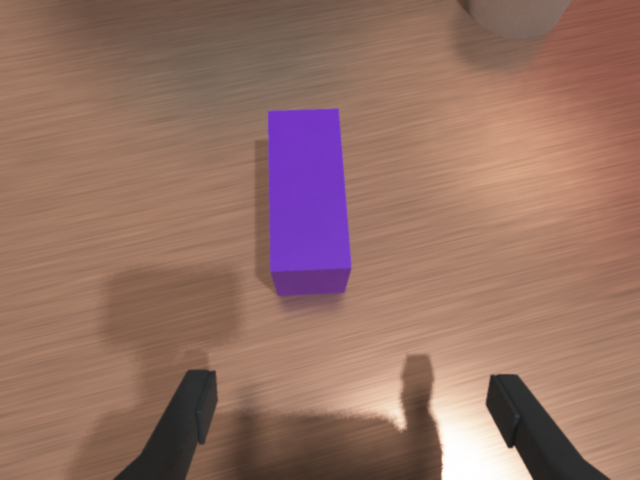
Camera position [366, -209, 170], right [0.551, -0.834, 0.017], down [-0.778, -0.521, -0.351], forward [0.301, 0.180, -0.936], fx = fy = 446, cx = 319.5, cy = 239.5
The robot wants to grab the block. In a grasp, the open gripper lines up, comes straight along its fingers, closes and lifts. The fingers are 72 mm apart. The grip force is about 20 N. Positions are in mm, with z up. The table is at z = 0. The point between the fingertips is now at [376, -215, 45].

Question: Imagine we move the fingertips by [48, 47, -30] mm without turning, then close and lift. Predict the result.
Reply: It's held firmly, and lifts cleanly.

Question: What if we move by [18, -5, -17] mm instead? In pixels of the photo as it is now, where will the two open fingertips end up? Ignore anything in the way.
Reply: [277, 345] and [507, 348]

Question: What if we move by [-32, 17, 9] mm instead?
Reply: [66, 460] and [376, 464]

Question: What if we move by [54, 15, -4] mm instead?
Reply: [287, 207] and [513, 211]

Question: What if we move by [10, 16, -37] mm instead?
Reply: [220, 340] and [421, 343]

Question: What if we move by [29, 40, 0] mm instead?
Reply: [170, 224] and [409, 229]

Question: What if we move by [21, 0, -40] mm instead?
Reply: [275, 339] and [472, 342]
